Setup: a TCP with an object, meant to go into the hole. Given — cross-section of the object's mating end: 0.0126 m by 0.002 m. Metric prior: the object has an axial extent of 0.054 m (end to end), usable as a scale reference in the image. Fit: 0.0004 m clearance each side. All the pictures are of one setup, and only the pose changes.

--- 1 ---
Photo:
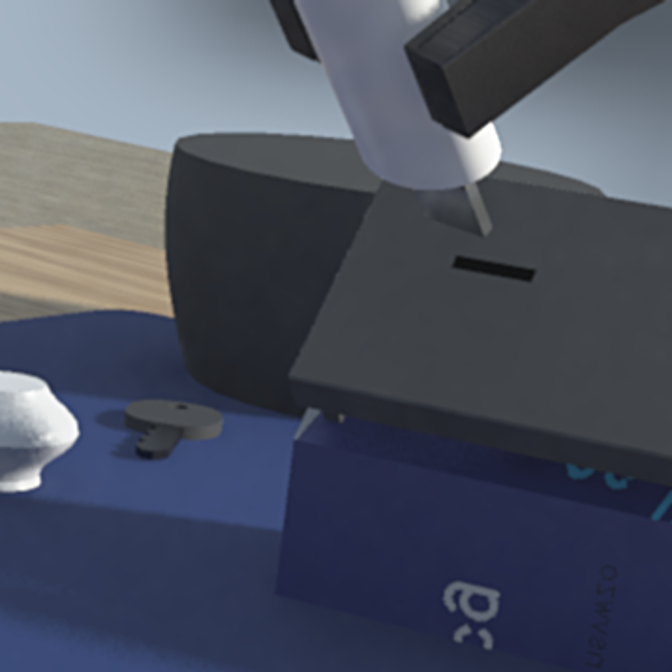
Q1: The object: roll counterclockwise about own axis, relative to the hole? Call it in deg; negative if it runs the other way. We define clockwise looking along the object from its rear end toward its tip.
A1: -19

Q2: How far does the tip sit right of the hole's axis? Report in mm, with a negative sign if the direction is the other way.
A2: -4

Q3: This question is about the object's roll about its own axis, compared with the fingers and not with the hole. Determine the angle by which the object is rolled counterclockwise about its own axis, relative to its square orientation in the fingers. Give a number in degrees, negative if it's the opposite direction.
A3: 8

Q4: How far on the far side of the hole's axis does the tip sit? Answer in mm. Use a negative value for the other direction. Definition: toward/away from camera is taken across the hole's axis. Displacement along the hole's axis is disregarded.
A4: 0

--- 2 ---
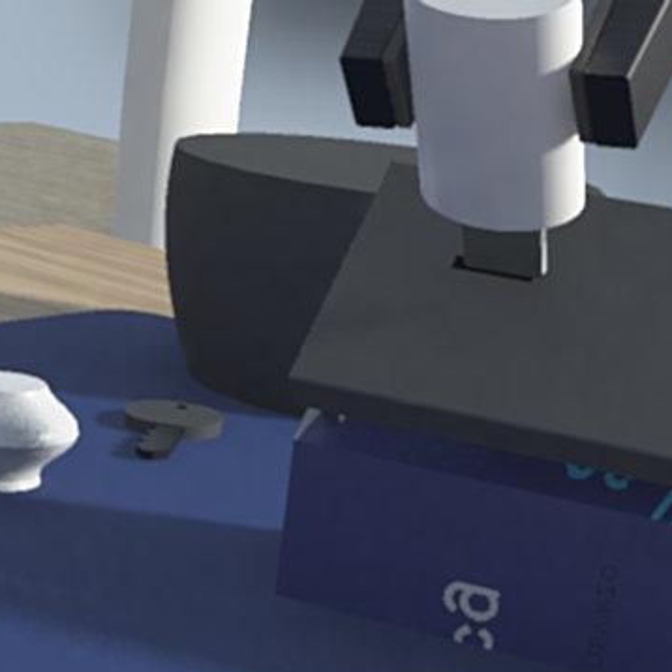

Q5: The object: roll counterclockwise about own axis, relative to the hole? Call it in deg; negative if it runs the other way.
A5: 2

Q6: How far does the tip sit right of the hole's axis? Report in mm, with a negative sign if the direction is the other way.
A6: 2

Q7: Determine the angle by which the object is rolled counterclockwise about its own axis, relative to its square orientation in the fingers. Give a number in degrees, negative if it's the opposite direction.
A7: 0

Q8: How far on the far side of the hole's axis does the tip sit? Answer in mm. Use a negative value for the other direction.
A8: -2

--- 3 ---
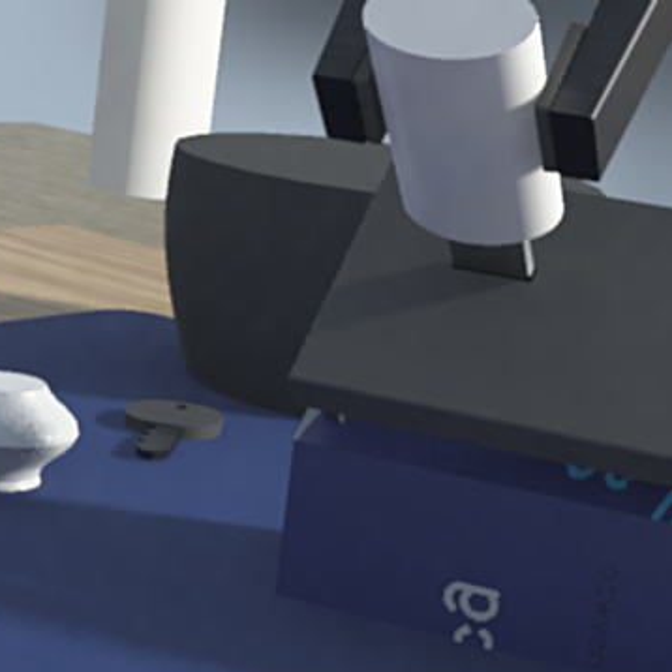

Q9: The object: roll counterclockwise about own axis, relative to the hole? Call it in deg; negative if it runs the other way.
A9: 0

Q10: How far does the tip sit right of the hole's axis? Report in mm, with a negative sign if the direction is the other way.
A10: 0

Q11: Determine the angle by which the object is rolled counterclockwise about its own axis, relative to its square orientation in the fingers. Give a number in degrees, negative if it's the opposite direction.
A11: 0

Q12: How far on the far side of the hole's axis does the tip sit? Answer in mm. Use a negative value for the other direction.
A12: 0

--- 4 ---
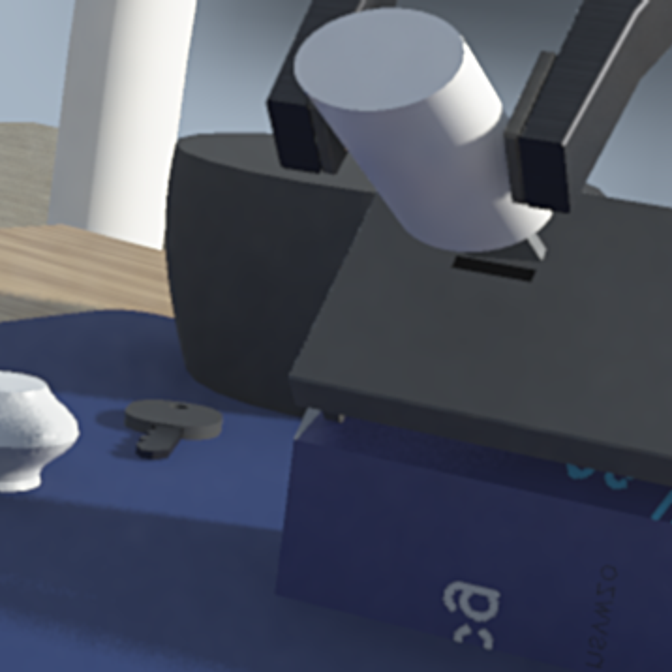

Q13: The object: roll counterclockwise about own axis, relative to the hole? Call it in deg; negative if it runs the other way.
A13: 1

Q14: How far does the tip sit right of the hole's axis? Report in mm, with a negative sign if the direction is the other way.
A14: 2

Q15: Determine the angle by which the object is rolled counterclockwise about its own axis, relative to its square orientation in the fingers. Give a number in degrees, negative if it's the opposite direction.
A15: 1

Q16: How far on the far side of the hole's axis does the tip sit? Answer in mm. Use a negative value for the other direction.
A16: -4

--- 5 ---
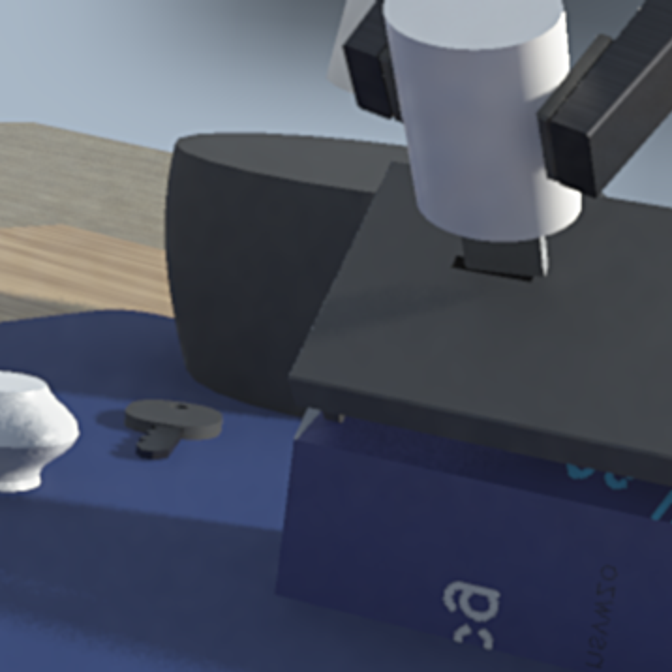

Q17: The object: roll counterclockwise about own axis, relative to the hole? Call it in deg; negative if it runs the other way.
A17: 5

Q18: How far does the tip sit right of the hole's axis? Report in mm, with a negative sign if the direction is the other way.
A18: 2

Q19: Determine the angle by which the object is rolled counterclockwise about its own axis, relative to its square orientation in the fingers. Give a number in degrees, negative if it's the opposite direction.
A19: 19

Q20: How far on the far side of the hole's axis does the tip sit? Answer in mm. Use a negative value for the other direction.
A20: -1

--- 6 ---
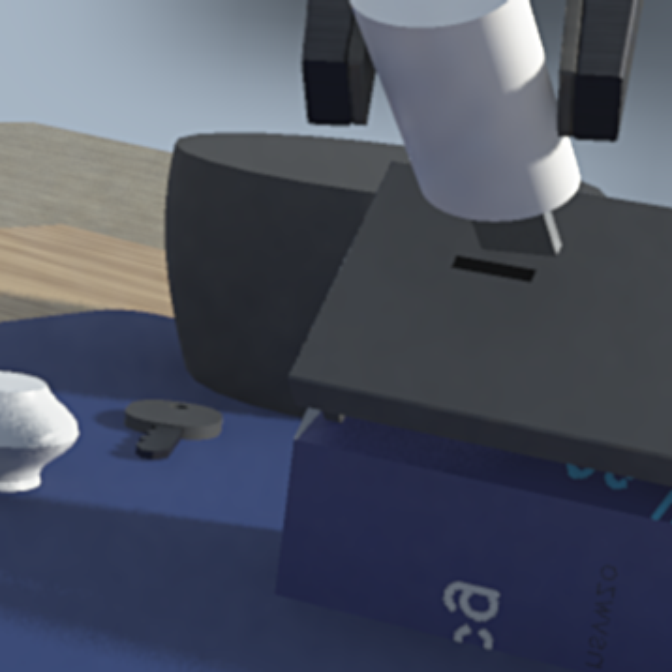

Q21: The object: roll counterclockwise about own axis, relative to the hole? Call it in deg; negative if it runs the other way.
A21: 0

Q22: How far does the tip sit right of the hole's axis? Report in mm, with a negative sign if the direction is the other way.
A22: 5

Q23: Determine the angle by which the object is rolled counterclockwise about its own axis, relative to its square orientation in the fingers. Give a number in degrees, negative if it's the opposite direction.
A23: -14

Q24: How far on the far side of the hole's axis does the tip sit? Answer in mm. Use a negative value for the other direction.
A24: -2

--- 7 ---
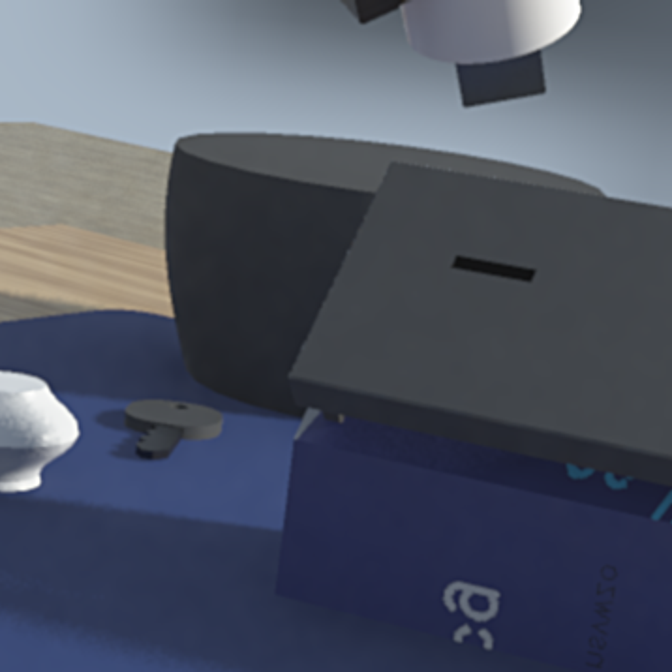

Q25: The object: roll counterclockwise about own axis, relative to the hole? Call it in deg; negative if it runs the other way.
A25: 26

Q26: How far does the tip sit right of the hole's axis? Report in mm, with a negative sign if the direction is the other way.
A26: 6

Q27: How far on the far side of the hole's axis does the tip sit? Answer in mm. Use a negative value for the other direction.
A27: 11

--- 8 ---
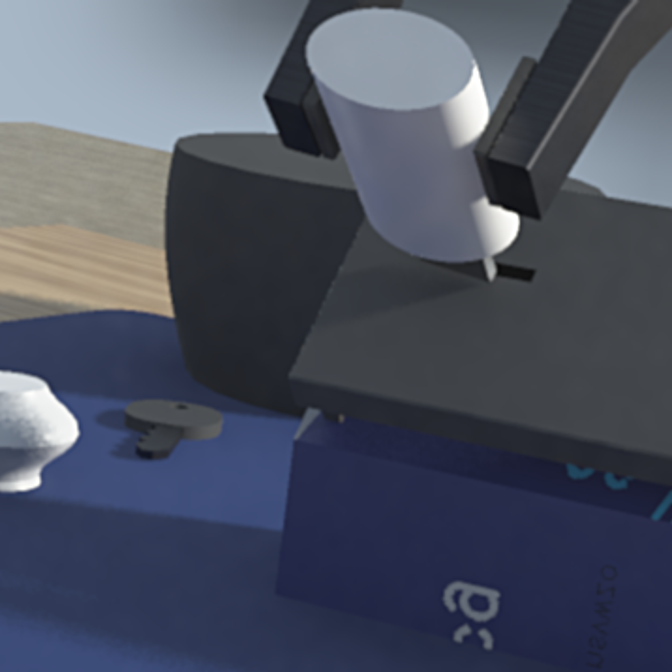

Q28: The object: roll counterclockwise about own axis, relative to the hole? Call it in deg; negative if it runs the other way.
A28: -8

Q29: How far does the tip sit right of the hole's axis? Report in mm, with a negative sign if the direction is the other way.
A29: -5

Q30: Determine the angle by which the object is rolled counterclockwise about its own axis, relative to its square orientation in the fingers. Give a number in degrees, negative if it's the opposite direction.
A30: -1

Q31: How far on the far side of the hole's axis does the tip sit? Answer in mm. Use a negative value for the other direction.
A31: 1
